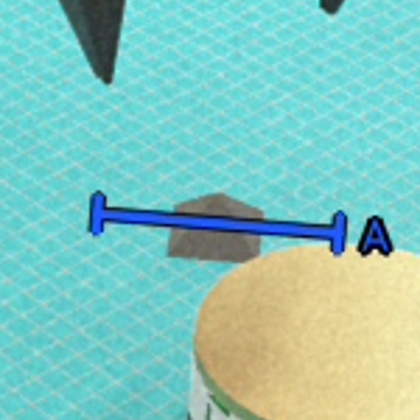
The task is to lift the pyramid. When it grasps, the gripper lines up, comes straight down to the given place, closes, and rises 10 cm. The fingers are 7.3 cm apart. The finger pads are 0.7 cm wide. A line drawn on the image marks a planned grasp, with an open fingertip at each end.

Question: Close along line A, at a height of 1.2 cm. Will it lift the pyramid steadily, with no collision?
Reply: No.
